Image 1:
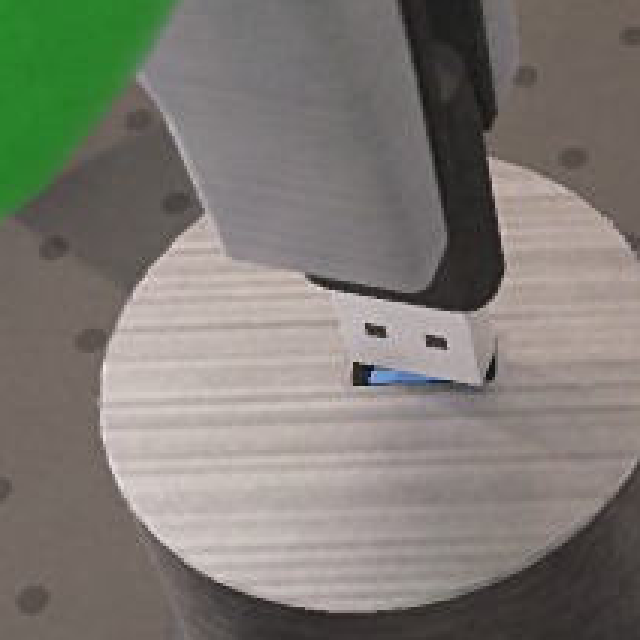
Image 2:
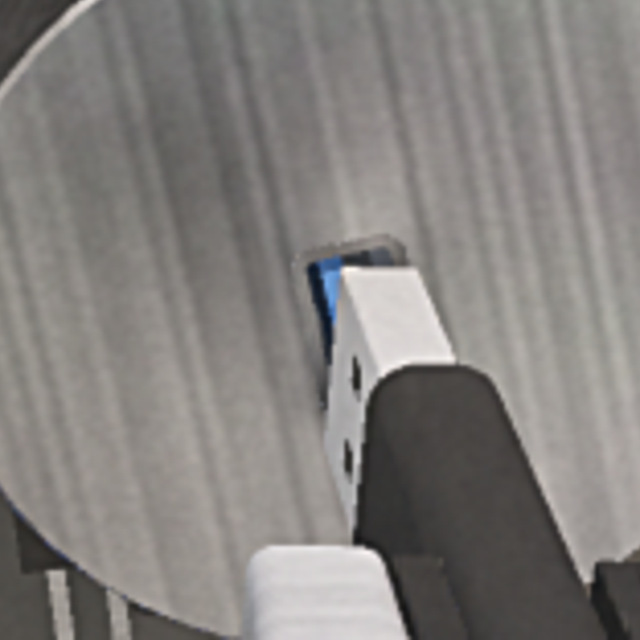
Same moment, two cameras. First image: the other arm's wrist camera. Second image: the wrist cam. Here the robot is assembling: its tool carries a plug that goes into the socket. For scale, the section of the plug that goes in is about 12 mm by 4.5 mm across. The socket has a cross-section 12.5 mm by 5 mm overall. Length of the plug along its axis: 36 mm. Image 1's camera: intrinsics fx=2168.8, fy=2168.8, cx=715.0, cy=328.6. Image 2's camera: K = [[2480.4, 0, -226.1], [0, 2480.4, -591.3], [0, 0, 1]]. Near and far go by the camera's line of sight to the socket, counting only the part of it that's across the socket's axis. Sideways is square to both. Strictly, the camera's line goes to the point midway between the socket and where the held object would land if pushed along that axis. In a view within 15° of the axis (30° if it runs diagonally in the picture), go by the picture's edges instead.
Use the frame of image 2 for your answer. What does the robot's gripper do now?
Roll the plug 16° anticlockwise, as seen from its tail end. Then guide it straight in.
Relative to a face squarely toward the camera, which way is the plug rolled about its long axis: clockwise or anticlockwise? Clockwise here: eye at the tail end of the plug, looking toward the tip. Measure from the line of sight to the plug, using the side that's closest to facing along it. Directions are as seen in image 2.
Clockwise
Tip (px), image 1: (423, 354)
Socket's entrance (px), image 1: (424, 361)
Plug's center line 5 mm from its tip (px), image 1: (415, 320)
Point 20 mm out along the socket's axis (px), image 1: (393, 215)
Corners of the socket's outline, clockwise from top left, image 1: (355, 340), (497, 335), (495, 382), (351, 387)
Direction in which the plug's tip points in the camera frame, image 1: [0.02, 0.59, 0.80]
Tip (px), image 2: (369, 358)
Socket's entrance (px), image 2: (366, 346)
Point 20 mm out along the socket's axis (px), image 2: (456, 589)
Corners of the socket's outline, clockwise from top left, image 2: (303, 263), (389, 244), (429, 427), (345, 445)
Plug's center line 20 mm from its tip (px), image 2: (460, 602)
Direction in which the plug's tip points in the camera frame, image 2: [0.01, -0.24, 0.97]
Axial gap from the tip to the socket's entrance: 1.1 mm
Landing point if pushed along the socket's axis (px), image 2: (365, 346)
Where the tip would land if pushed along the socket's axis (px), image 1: (425, 361)
